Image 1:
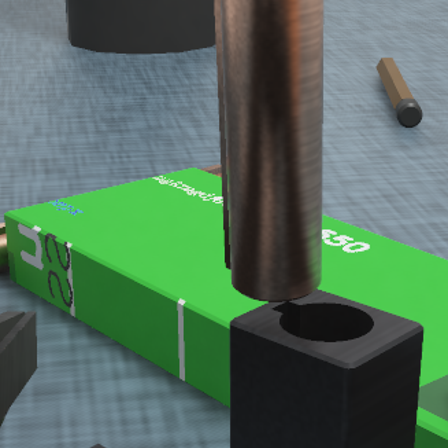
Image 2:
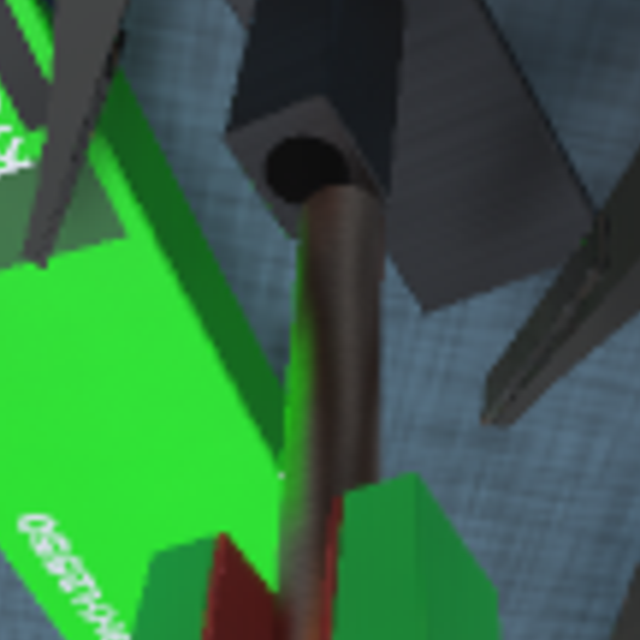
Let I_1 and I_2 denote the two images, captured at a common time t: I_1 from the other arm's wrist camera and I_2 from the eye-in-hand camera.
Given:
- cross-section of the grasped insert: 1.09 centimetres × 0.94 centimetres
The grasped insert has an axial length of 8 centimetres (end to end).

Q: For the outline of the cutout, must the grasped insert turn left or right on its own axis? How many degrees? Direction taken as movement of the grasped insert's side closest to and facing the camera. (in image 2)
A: 1.3° left

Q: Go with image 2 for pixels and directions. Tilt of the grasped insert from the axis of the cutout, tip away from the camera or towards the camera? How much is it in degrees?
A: 2.9° away

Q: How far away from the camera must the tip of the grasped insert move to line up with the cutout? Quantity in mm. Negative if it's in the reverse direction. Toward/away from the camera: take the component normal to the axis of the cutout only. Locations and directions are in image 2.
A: -3

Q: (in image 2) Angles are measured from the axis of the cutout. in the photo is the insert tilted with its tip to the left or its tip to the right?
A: left

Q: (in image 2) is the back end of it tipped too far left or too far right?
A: right

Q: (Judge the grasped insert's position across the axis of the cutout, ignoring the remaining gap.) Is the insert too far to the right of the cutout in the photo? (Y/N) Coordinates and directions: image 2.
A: Y

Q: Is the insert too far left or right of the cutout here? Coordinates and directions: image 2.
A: right
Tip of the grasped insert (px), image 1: (276, 283)
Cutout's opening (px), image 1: (326, 321)
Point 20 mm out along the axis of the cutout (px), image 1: (333, 129)
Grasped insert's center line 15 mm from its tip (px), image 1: (274, 143)
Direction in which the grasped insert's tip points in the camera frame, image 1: [0.03, 0.86, 0.51]
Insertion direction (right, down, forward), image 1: [0.00, 0.89, 0.46]
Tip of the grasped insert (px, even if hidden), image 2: (342, 217)
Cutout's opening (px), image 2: (306, 172)
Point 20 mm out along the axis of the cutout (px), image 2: (289, 286)
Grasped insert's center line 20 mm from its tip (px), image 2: (337, 330)
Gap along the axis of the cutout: 3 mm
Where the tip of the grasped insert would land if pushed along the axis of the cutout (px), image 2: (344, 199)
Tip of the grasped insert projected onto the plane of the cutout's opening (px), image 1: (276, 314)

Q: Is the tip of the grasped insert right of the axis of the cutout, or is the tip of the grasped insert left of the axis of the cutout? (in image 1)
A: Left

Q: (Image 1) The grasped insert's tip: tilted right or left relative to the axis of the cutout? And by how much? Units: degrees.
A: 1.5° right
